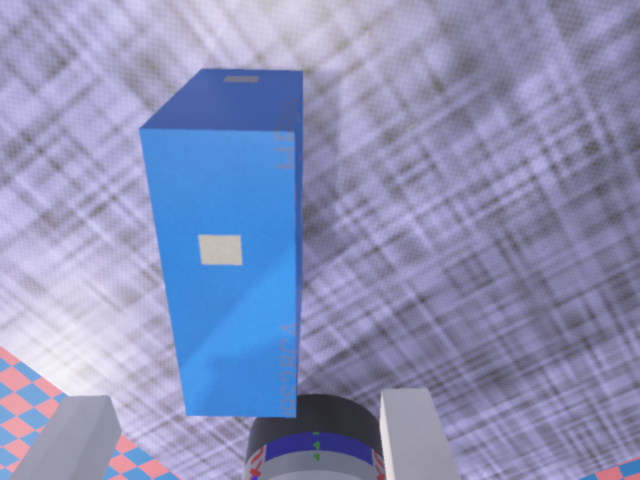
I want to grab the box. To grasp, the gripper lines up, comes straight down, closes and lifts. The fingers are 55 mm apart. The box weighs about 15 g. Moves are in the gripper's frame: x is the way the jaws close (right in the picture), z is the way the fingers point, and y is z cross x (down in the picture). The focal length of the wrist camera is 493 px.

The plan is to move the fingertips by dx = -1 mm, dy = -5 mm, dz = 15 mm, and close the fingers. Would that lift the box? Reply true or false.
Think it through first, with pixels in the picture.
Open fingertips: (130, 347) and (369, 341)
Their height above the table: 27 mm
Way in: clear.
The fingers overlap it by 17 mm from their tips.
Width at the pads: 22 mm
Once gripped, the pads press on it head-on.
Weight: about 15 g
Center of mass: (247, 236), 27 mm horizontally from the middle of where it's gripped
The pads can hold that.
Answer: true

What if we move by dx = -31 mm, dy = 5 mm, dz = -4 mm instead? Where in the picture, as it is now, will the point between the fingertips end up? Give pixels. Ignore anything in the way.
(101, 447)

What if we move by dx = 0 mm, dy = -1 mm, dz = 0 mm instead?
(247, 407)

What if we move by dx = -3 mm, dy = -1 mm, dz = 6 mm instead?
(237, 387)

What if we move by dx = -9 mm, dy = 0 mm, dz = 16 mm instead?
(219, 359)

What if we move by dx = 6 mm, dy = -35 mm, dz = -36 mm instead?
(230, 457)
